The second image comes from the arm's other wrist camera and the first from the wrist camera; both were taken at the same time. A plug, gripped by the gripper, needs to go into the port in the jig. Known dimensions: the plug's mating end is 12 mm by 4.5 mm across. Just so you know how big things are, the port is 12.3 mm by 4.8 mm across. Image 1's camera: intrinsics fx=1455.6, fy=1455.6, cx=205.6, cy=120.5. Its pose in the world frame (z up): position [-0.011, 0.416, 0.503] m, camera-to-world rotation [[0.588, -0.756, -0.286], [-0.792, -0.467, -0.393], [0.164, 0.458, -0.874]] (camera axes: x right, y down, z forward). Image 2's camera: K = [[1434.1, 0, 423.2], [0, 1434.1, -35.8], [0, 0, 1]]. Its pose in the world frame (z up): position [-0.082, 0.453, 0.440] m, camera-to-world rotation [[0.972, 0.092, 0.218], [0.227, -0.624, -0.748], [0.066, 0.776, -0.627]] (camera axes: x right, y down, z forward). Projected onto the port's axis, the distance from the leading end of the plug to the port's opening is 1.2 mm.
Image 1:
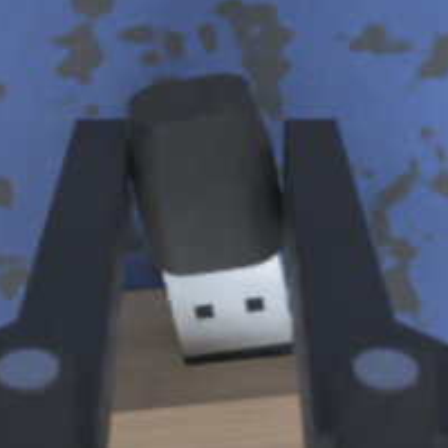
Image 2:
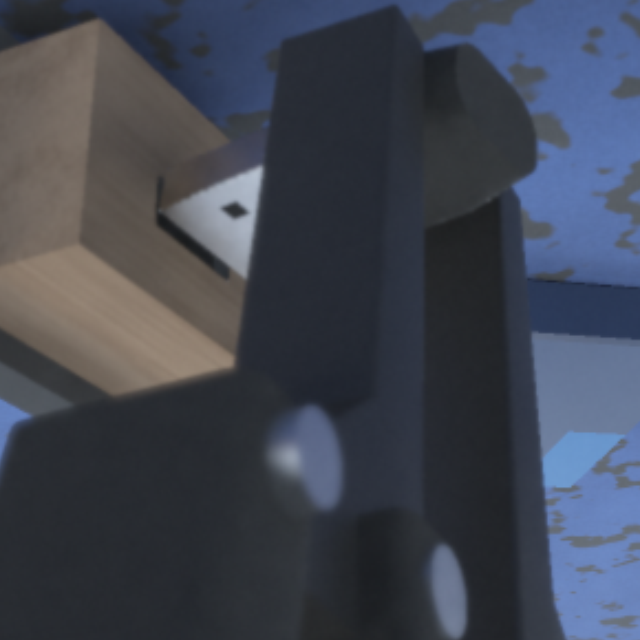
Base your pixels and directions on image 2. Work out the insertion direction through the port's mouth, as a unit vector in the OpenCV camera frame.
[-0.92, 0.30, 0.27]

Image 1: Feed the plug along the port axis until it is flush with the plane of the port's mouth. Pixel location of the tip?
(238,346)

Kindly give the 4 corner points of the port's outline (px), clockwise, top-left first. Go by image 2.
(157,173), (229,234), (228,282), (154,224)

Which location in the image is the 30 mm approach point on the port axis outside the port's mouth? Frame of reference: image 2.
(516,138)

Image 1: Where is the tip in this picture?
(238,337)

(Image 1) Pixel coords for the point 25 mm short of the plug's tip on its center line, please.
(196,138)

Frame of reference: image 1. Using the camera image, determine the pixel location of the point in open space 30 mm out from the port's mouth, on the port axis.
(241,96)

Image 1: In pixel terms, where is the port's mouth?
(238,347)

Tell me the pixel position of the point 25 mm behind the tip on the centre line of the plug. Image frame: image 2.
(448,128)

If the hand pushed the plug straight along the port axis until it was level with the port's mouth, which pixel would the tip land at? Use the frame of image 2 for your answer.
(194,229)

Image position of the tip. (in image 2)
(206,225)

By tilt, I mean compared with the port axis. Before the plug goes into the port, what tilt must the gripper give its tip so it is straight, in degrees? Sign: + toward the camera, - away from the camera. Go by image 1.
+3°

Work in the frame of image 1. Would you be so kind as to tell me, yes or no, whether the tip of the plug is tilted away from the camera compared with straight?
Yes

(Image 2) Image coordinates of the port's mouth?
(194,229)

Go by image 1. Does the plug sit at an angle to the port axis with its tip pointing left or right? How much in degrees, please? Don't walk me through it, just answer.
right, 10 degrees

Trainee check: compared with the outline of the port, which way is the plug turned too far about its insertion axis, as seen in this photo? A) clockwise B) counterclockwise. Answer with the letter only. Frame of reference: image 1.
A

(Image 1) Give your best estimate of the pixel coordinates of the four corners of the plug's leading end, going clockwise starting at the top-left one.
(182,332), (292,316), (295,343), (182,358)

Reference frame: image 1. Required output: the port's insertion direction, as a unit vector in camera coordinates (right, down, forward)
[0.00, 0.89, 0.46]

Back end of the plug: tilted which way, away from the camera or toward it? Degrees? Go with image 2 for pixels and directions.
Toward the camera, 9°
